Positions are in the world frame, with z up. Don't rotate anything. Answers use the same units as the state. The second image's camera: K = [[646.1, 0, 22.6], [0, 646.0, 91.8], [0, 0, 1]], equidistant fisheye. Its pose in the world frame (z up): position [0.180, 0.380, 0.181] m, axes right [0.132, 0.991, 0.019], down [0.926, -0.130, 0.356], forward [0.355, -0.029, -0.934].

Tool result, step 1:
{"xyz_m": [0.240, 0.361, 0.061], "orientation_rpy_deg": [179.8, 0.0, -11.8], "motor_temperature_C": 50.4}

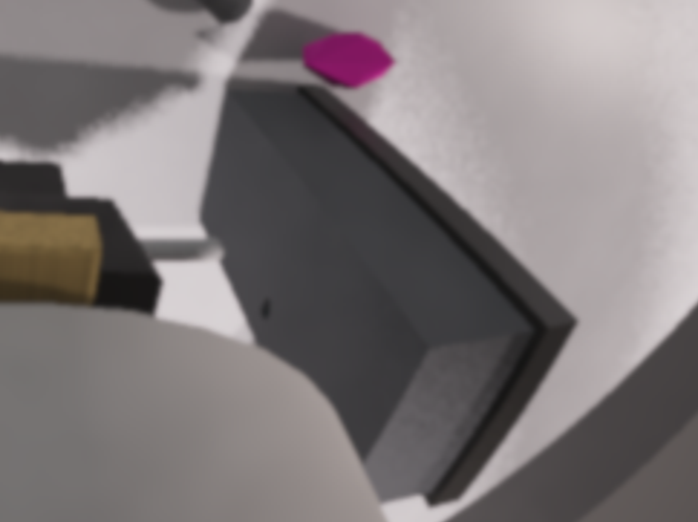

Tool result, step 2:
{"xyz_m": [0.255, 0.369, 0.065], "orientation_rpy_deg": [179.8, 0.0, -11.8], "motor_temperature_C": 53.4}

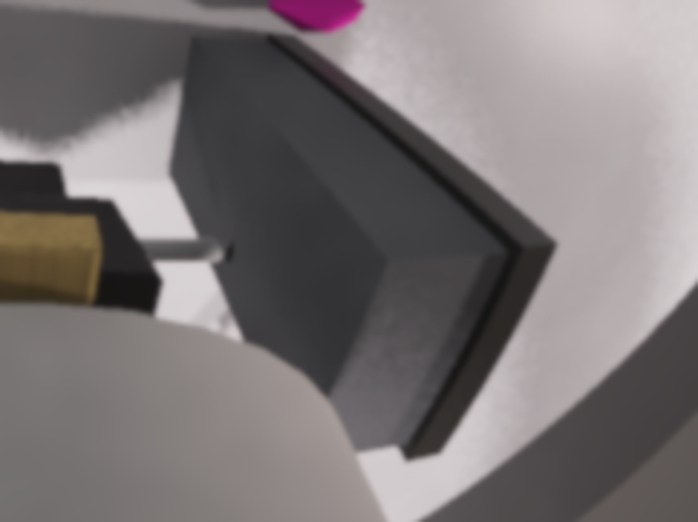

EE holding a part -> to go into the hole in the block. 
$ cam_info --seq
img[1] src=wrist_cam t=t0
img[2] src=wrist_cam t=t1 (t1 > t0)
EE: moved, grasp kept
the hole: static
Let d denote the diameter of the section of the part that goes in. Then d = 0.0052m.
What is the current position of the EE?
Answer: [0.255, 0.369, 0.065]
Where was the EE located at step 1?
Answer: [0.240, 0.361, 0.061]
